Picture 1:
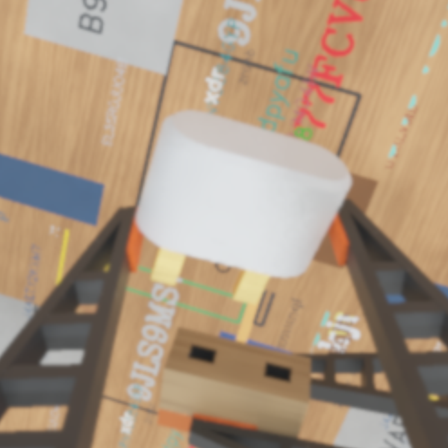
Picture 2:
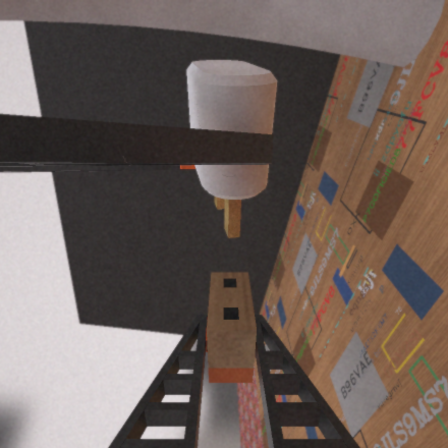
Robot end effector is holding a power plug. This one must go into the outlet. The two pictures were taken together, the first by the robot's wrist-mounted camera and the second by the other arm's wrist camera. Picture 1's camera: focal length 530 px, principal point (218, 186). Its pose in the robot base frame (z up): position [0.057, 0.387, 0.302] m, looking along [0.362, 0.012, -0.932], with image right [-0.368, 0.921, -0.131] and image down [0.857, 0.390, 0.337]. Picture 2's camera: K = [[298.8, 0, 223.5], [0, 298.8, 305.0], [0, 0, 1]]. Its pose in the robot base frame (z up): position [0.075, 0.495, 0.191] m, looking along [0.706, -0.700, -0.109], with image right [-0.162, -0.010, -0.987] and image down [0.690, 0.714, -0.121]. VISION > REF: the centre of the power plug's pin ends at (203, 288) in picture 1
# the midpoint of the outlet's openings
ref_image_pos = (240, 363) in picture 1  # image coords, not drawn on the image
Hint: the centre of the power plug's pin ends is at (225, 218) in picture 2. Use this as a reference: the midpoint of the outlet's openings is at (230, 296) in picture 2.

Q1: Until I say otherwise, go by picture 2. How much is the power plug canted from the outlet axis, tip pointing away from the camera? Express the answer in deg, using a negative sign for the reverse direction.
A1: +10
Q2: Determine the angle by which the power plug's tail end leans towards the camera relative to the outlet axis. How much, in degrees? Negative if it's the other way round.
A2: +10
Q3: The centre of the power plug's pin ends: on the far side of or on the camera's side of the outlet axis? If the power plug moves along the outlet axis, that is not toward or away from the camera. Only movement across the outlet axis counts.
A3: Far side
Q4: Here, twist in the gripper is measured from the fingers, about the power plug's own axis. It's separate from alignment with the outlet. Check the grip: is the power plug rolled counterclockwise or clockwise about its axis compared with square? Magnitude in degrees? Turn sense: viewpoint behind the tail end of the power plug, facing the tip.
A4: Clockwise, 1°
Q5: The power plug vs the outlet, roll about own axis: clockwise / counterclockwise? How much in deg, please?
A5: Counterclockwise, 11°
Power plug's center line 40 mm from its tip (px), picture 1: (255, 160)
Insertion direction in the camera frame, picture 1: [-0.14, 0.85, 0.50]
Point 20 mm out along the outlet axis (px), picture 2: (231, 247)
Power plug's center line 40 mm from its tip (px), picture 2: (226, 85)
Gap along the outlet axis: 25.6 mm
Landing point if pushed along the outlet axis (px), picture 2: (225, 279)
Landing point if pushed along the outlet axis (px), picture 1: (192, 356)
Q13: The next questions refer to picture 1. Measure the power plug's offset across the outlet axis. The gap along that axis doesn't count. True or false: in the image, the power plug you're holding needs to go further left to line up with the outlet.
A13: False
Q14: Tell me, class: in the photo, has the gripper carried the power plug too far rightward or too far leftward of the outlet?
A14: It has carried it too far leftward.
